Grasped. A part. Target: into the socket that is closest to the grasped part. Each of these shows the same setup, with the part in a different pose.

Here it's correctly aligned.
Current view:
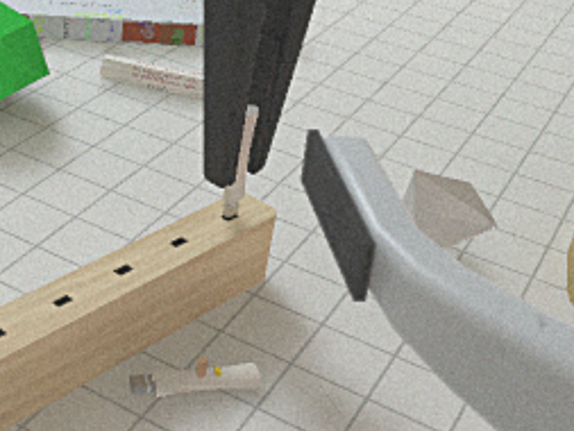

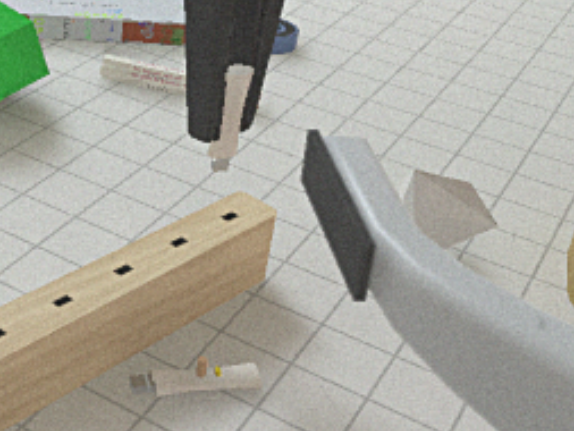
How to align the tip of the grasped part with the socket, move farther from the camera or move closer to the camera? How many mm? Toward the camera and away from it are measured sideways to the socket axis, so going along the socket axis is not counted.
closer, 1.0 mm
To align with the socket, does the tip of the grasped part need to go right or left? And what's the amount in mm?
right, 4.9 mm
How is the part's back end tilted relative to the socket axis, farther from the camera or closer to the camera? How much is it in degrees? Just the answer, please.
closer, 8 deg
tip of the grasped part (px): (218, 169)
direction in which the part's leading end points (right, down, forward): [-0.06, 0.81, 0.59]
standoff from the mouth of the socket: 13.8 mm
